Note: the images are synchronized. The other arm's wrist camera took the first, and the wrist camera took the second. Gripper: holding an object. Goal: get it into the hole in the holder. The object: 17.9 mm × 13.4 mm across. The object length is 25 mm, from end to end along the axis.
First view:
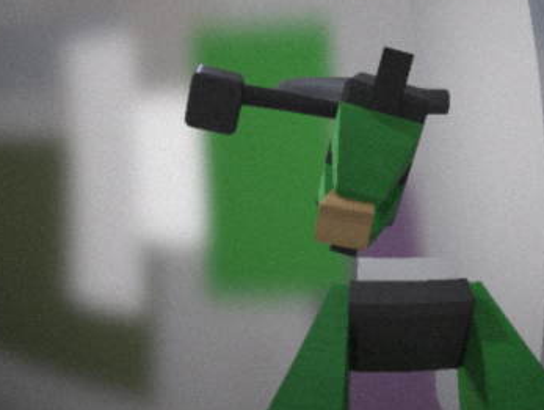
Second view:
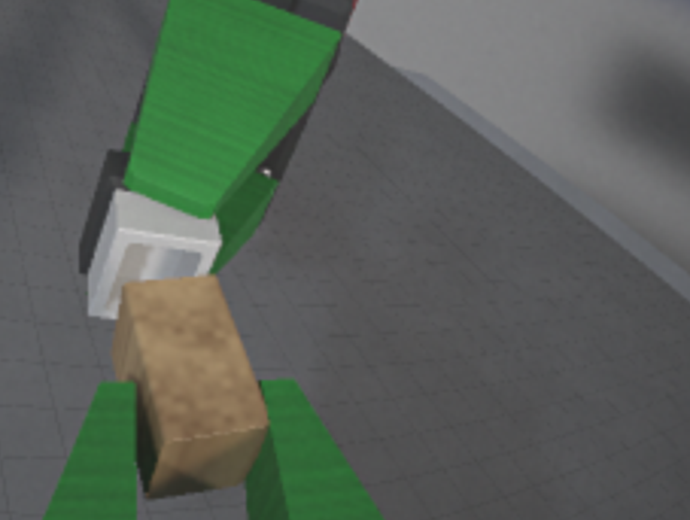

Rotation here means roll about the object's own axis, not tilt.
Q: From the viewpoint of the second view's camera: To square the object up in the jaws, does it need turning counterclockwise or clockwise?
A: counterclockwise
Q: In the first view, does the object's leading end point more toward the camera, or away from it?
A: toward
